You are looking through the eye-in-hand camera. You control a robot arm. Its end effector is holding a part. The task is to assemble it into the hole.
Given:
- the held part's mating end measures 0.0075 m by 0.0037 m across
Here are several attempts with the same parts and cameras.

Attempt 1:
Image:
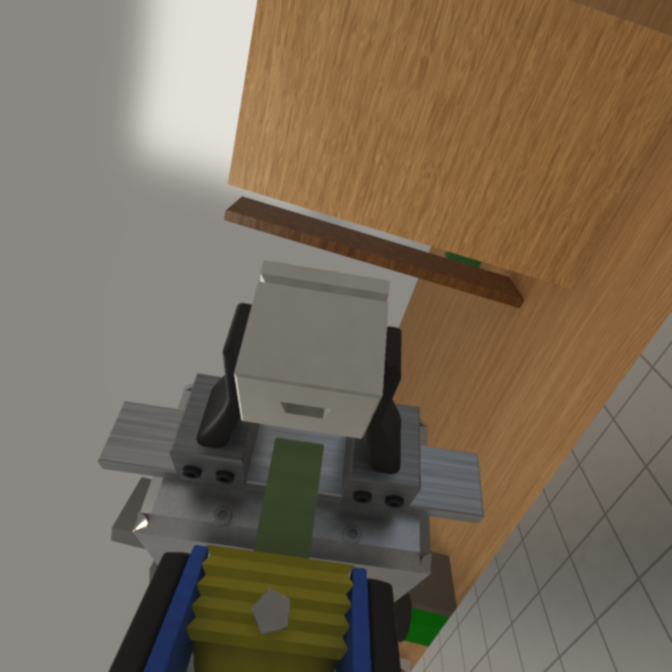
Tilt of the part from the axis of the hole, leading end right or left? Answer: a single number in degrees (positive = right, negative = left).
0
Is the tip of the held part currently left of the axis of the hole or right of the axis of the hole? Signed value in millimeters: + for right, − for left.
0
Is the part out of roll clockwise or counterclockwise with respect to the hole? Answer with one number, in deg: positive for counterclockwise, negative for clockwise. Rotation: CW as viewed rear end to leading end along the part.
0
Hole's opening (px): [304, 410]
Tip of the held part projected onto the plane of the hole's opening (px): [304, 410]

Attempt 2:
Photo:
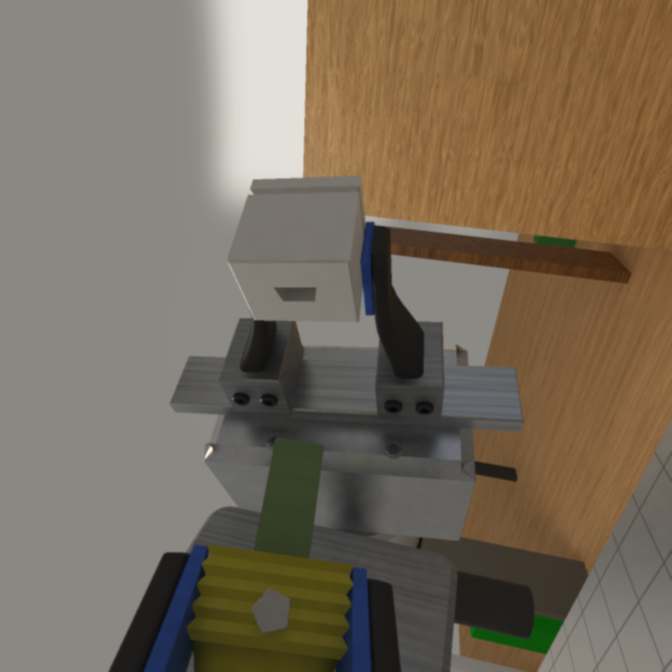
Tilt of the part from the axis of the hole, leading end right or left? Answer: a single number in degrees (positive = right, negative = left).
0
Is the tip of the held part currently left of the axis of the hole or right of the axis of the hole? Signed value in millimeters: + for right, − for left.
5
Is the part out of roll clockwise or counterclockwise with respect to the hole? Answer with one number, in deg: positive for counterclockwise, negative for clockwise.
-14
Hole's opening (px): [296, 294]
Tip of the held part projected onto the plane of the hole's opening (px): [323, 300]

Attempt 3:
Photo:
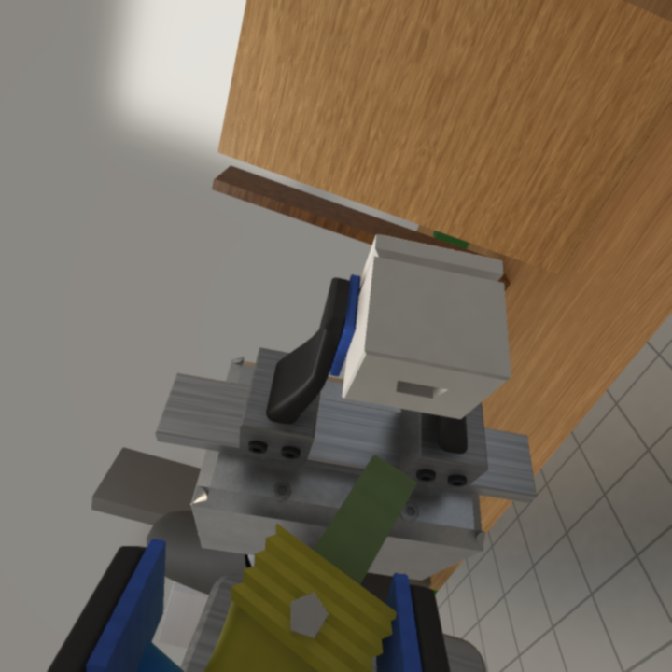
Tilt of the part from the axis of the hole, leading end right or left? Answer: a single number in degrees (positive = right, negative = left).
26
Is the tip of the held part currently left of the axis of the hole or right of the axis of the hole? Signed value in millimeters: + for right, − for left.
-3
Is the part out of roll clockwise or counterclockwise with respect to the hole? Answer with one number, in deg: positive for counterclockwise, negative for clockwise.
7
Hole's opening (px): [418, 390]
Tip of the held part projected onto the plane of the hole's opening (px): [398, 395]
